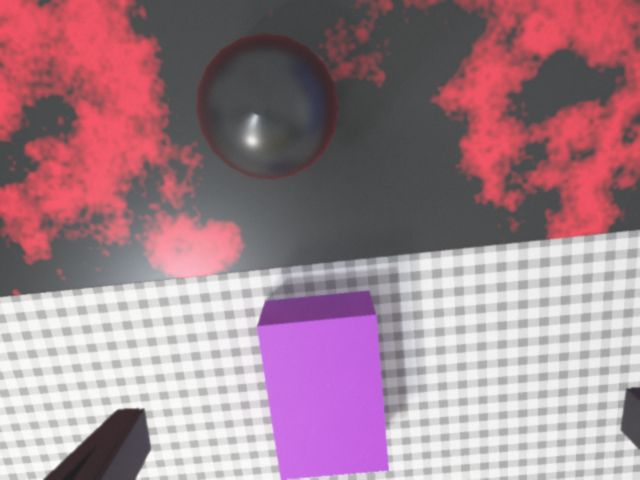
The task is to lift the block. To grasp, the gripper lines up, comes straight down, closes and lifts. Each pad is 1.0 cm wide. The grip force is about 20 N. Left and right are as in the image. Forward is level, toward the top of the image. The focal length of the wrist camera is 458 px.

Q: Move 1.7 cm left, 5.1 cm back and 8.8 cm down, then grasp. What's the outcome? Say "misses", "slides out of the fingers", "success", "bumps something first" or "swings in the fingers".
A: misses

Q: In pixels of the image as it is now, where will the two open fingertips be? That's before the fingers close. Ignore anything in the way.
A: (194, 396) and (429, 386)

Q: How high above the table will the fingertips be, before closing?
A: 3.2 cm
